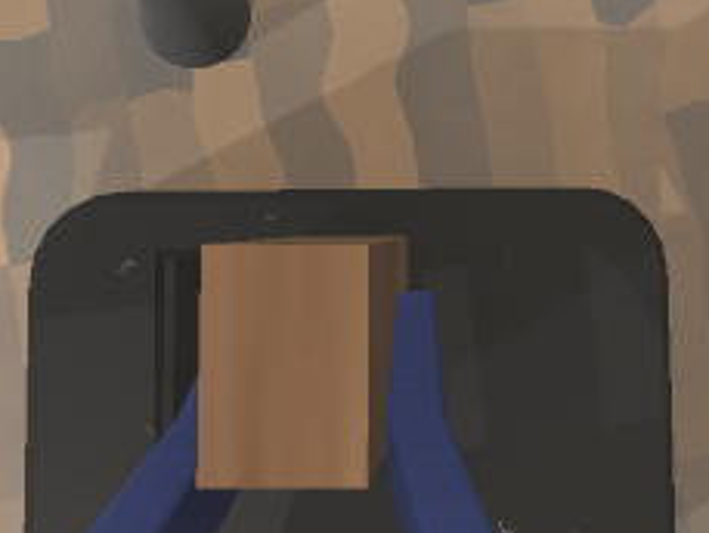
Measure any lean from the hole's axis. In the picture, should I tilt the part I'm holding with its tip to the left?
Yes
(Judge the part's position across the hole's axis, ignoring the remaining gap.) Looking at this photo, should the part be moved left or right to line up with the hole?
It should be moved left.
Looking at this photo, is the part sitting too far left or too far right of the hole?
It's sitting too far right.
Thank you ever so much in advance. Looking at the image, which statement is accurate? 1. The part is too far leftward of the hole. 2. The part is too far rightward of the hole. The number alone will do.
2
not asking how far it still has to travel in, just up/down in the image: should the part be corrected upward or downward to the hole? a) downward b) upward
a
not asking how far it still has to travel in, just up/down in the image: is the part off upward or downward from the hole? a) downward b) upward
b
